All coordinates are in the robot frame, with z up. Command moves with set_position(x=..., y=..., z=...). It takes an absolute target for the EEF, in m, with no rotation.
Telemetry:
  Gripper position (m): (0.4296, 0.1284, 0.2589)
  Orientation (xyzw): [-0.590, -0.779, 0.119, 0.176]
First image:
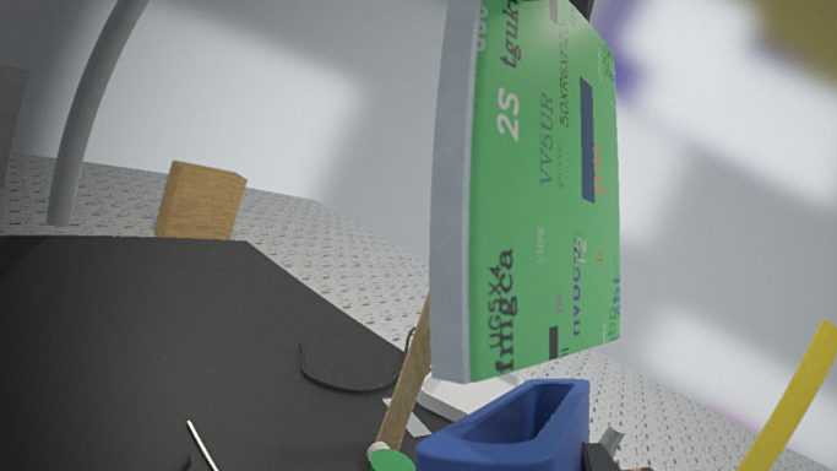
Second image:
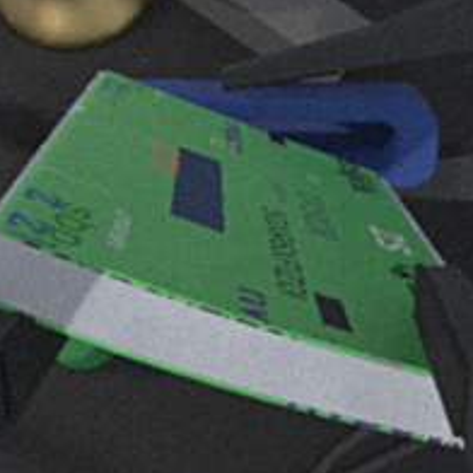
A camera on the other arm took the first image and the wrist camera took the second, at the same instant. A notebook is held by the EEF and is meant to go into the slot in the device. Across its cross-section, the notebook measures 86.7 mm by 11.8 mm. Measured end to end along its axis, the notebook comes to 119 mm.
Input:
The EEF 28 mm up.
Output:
set_position(x=0.4296, y=0.1284, z=0.2869)

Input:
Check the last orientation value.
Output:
[-0.590, -0.779, 0.119, 0.176]
